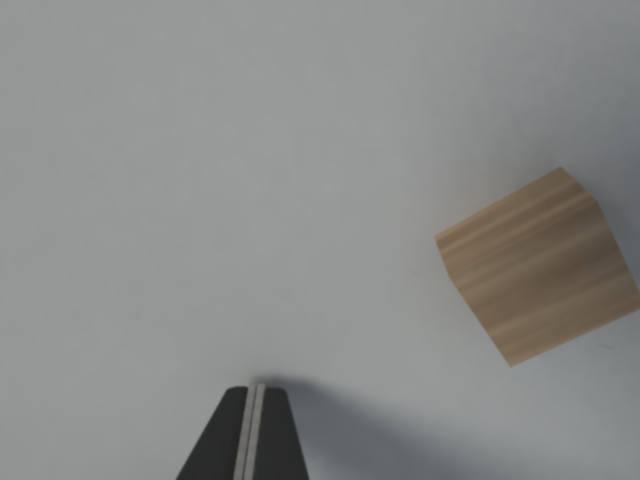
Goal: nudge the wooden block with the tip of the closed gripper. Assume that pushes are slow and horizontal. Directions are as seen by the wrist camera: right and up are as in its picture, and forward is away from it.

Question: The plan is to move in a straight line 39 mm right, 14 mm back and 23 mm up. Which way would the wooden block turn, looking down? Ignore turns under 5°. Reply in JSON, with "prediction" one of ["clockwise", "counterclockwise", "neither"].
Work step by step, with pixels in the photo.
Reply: The push goes from [258, 403] to [485, 287].
In the photo, it goes mostly right.
The center of mass is at [534, 269]. Projected to the push's height, it's at [531, 264].
The push's line passes through the center of mass.
Pushing right, through the center of mass, slides it with almost no turn.
Answer: {"prediction": "neither"}
